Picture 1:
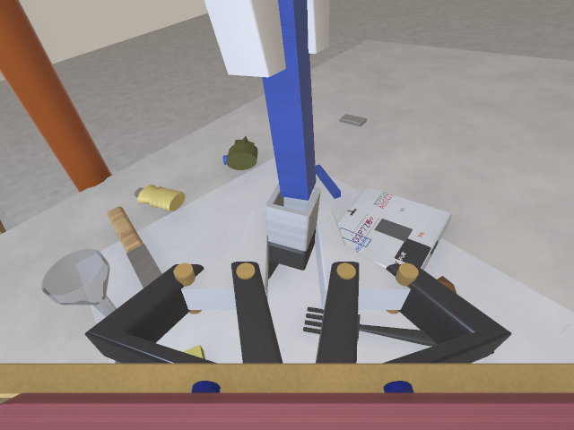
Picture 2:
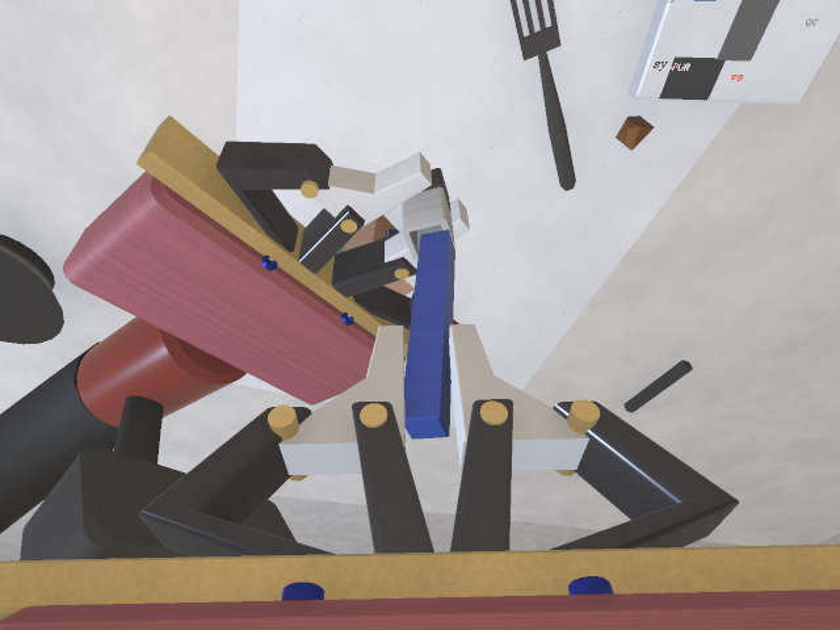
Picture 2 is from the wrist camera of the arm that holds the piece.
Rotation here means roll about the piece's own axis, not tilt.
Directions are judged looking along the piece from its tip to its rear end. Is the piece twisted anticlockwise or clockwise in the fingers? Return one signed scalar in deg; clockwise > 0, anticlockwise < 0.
16
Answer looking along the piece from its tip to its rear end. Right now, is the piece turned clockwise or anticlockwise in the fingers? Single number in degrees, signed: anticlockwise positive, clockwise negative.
-16
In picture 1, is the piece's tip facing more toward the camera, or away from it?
Away
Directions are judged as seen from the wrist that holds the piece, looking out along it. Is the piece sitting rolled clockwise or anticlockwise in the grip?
Anticlockwise
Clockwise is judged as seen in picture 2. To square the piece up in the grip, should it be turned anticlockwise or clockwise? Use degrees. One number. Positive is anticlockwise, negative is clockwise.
-16
